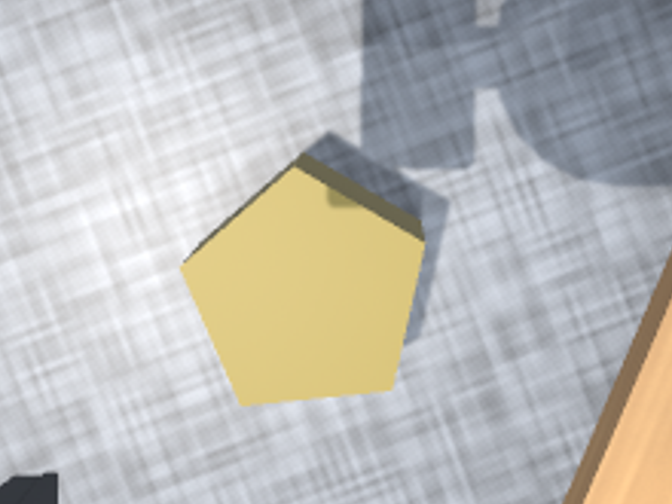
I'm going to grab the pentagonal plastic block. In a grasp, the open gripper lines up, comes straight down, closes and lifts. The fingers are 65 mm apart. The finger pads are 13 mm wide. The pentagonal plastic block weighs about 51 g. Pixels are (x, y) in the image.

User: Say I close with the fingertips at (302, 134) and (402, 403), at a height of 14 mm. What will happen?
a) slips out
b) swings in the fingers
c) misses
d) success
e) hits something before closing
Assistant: d
